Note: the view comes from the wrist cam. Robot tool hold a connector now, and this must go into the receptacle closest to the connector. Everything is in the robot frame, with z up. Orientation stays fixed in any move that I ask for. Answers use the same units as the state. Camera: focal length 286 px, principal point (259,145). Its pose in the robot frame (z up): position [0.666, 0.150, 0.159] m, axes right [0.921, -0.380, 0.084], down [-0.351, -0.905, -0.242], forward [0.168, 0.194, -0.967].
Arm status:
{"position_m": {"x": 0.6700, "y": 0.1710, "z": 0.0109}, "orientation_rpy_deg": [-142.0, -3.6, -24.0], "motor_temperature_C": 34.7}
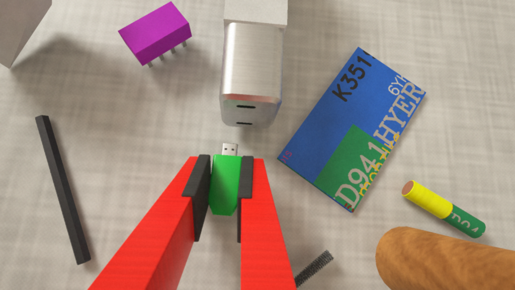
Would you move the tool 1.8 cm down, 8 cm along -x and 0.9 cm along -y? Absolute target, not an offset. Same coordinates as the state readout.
{"x": 0.5900, "y": 0.1620, "z": -0.0071}
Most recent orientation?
[-142.0, -3.6, -24.0]
